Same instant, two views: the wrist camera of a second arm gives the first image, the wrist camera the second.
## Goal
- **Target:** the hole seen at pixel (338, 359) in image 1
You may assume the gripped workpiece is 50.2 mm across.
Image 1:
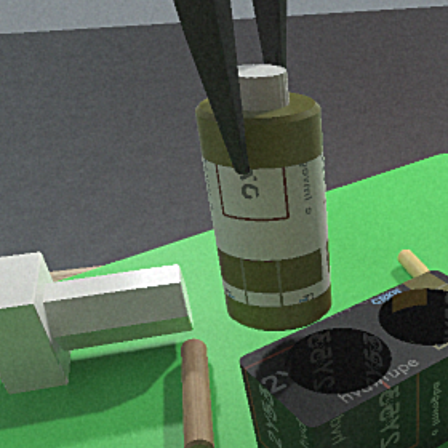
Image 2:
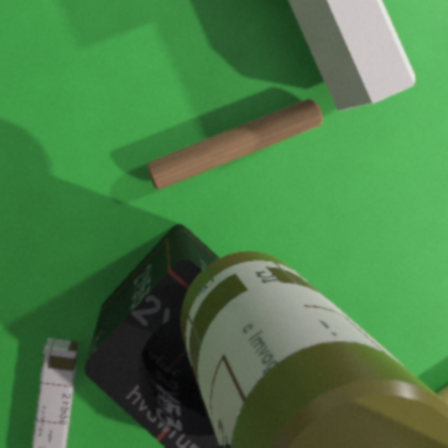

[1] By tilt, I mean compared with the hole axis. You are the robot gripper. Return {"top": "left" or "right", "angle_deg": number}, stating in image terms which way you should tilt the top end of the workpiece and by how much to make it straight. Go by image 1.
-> {"top": "left", "angle_deg": 2}
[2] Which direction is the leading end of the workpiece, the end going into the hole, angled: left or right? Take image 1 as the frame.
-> left
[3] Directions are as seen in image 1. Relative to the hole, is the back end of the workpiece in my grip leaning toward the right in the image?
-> Yes
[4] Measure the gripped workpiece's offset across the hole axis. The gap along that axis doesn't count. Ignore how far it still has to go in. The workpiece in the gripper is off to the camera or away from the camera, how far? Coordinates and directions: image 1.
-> Away from the camera, 24 mm.
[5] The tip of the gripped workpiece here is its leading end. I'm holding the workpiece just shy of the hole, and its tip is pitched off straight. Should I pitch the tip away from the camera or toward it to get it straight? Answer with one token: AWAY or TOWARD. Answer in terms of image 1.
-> AWAY
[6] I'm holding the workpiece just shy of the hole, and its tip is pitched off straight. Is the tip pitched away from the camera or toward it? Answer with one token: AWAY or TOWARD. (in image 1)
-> TOWARD
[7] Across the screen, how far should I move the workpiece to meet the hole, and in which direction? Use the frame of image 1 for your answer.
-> 25 mm to the right
